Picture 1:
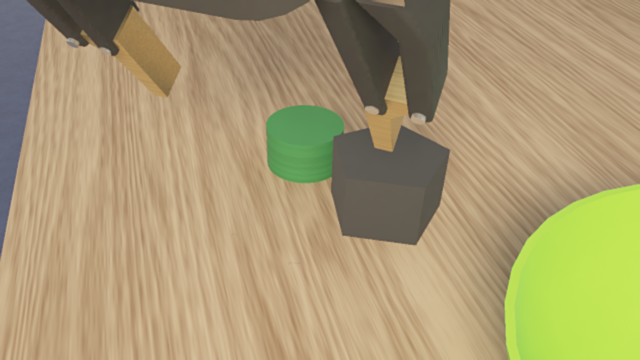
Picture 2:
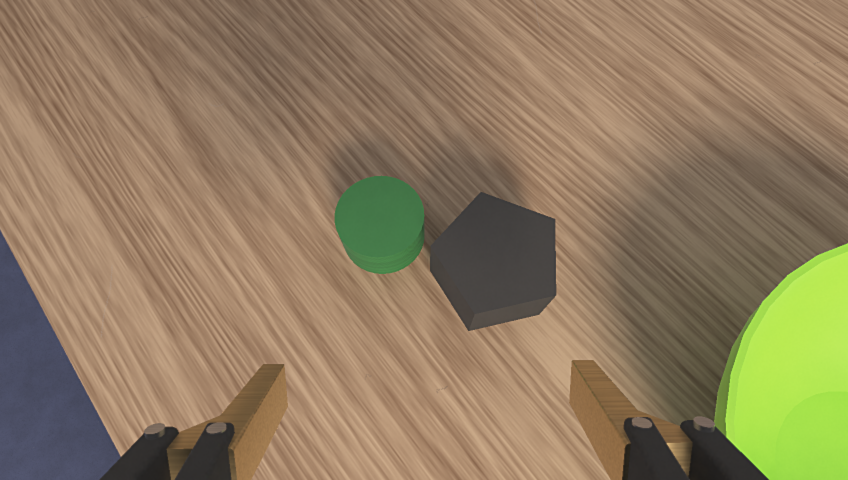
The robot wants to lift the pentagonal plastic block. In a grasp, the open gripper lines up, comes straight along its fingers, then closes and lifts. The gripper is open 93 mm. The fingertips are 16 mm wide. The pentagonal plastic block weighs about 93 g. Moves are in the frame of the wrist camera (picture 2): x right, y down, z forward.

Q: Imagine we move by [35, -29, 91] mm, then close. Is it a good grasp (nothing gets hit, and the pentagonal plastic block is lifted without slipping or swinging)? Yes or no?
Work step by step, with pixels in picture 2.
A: Open fingertips: [404, 276] and [585, 273]
Their height above the table: 21 mm
Way in: clear.
The fingers overlap it by 27 mm from their tips.
Width at the pads: 58 mm
Once gripped, the pads press on it about 20° from head-on.
Weight: about 93 g
Center of mass: [494, 264]
The pads can hold that.
Answer: Yes

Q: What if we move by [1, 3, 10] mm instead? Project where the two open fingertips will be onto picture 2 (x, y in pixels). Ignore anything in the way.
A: [298, 384] and [565, 381]

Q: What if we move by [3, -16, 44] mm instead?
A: [323, 317] and [546, 314]

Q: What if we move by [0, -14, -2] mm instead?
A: [284, 344] and [572, 341]

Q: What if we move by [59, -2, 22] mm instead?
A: [461, 363] and [711, 360]
